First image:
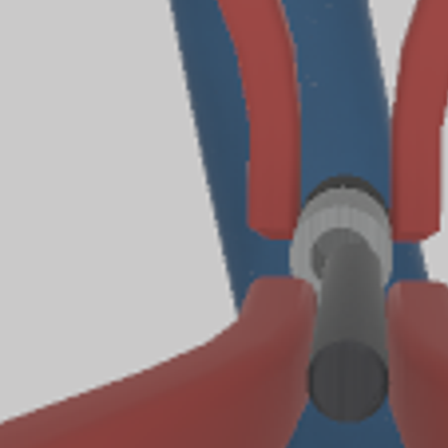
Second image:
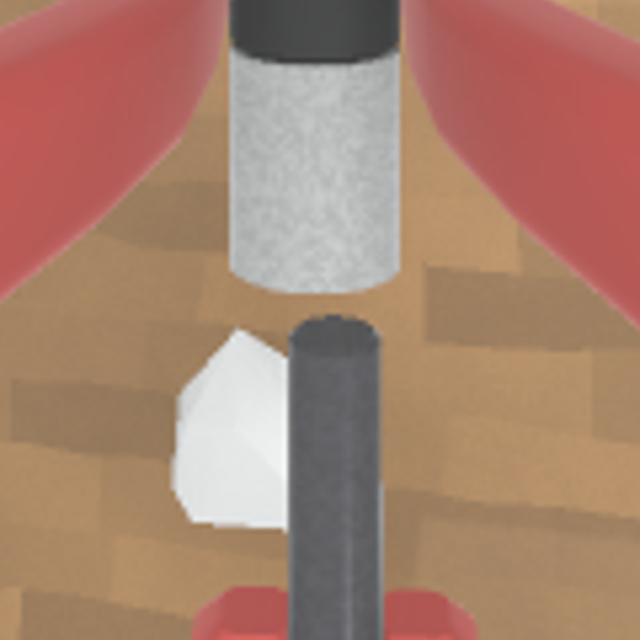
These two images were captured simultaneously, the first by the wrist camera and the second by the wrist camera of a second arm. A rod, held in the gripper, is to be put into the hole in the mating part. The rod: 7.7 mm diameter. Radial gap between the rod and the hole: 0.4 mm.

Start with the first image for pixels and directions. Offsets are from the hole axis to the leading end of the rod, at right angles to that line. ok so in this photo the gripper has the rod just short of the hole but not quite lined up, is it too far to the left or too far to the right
too far to the right

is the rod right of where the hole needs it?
yes

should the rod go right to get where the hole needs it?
no
